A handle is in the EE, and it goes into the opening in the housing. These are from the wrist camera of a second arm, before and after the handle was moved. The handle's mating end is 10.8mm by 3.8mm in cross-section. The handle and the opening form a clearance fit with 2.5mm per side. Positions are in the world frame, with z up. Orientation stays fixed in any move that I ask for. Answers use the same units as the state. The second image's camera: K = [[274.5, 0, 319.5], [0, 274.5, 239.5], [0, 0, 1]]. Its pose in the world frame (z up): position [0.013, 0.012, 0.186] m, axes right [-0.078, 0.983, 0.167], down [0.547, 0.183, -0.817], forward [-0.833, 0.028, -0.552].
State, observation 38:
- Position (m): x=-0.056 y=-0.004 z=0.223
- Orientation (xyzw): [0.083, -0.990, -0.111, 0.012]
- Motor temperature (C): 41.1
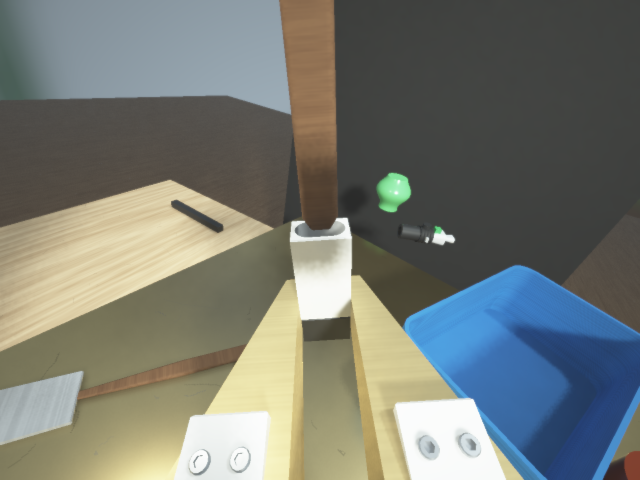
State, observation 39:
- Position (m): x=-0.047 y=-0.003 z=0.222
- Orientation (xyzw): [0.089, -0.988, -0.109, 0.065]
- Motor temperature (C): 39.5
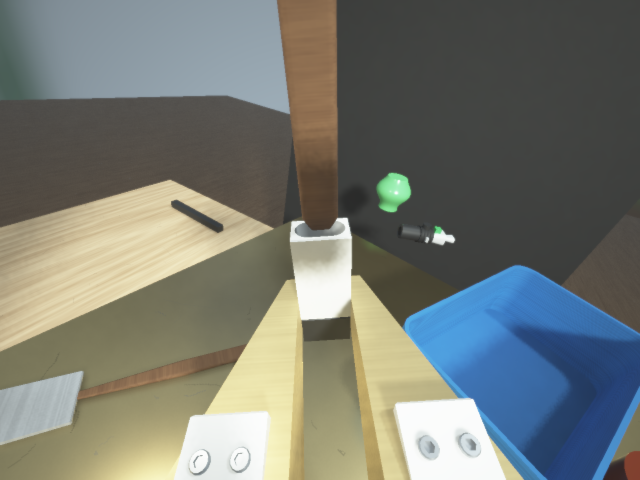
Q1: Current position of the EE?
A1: x=-0.047 y=-0.003 z=0.222

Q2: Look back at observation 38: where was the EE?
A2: x=-0.056 y=-0.004 z=0.223
